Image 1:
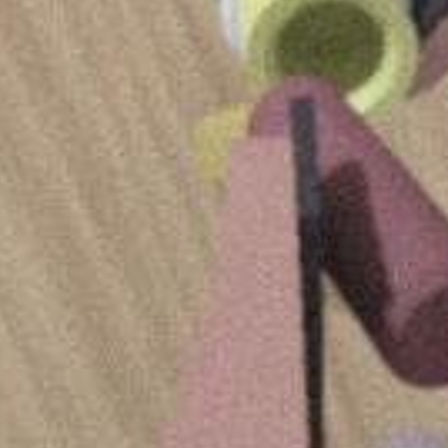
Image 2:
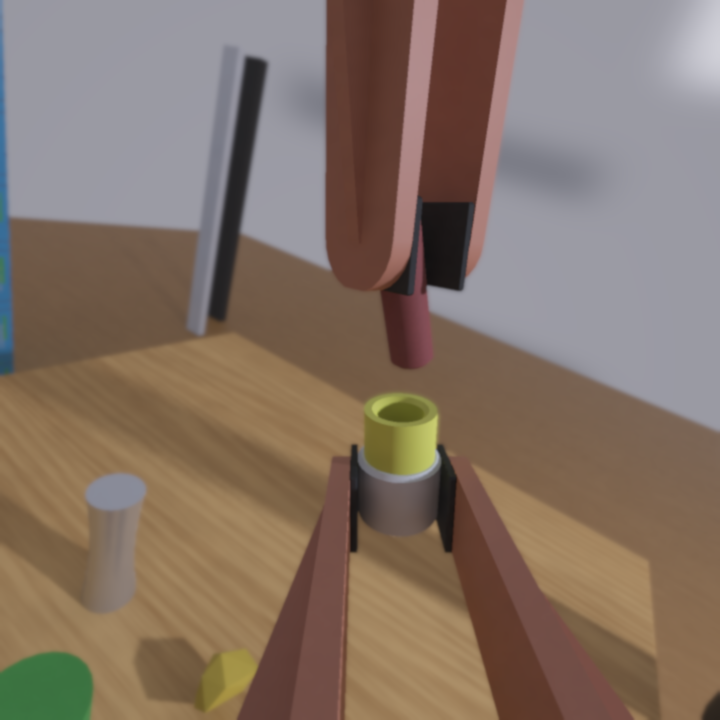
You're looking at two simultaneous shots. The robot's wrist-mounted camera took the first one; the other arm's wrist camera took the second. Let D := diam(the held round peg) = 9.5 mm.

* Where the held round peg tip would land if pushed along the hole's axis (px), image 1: (283, 73)
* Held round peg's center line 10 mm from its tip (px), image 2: (407, 319)
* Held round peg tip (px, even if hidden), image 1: (294, 122)
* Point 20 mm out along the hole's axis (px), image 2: (403, 320)
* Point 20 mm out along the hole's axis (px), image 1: (364, 162)
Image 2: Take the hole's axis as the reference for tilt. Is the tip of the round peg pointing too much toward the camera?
No
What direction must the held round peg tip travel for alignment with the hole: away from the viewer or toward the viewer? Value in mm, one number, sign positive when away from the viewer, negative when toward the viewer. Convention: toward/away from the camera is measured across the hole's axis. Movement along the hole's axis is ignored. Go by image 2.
-4.2
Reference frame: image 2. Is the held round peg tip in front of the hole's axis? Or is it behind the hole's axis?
Behind
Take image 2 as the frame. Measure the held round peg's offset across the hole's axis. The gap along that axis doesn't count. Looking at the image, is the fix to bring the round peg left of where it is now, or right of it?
The fix is to bring it left.
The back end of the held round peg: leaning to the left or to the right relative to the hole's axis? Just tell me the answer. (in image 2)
Left
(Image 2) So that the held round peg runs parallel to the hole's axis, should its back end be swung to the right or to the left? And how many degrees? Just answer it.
8.1° right
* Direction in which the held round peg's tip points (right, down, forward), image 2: [0.16, 0.86, 0.48]
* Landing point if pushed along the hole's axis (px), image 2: (410, 400)
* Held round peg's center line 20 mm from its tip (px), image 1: (380, 238)
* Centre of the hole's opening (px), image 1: (331, 57)
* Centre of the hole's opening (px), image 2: (400, 408)
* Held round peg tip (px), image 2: (412, 360)
